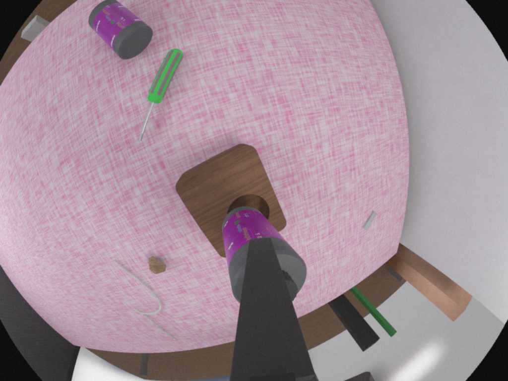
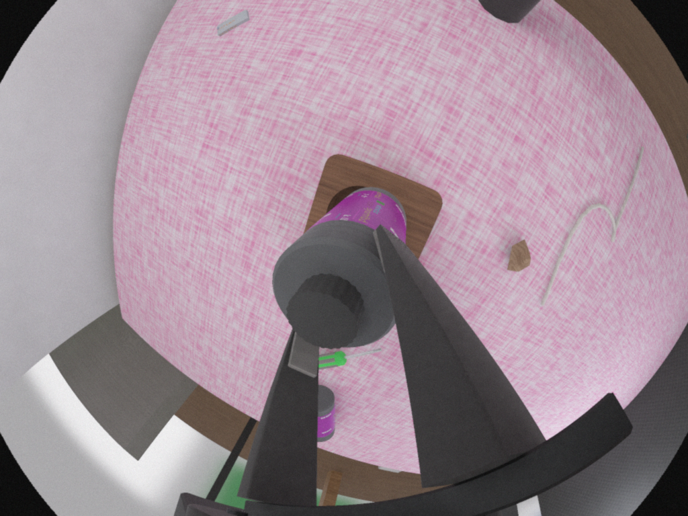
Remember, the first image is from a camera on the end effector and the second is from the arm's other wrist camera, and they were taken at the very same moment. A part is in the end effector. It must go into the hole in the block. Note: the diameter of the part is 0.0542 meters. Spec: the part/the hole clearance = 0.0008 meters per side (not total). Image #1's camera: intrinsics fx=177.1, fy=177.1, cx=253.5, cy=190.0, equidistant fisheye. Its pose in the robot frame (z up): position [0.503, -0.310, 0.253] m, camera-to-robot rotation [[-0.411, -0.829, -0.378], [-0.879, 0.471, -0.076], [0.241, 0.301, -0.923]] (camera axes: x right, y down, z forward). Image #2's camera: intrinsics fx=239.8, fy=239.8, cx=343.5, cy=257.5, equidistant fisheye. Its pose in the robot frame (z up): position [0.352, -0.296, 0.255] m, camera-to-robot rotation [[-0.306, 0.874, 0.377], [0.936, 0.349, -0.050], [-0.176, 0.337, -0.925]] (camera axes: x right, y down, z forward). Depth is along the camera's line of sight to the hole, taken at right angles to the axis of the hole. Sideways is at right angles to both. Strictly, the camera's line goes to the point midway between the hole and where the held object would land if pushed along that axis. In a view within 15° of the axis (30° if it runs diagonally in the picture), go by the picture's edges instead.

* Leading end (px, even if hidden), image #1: (244, 227)
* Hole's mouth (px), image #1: (248, 214)
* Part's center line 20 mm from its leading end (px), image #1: (247, 233)
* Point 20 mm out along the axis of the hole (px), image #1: (252, 222)
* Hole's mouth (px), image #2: (357, 218)
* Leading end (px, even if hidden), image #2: (372, 220)
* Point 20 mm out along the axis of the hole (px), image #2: (354, 222)
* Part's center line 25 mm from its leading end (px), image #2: (367, 230)
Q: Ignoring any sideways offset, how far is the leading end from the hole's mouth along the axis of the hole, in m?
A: Hard to tell at this size: about 0.002 to 0.025 m. A closer look would settle it.
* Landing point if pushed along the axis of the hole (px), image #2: (373, 217)
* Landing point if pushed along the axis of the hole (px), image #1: (242, 222)
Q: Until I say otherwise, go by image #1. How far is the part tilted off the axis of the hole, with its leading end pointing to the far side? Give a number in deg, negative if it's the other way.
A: 8
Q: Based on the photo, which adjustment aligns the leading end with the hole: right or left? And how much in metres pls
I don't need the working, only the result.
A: 0.012 m right
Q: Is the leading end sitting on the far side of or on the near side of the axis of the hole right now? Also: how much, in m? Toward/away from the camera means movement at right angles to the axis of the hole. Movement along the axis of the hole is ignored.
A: 0.006 m to the far side
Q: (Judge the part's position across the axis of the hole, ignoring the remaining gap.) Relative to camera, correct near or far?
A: Near
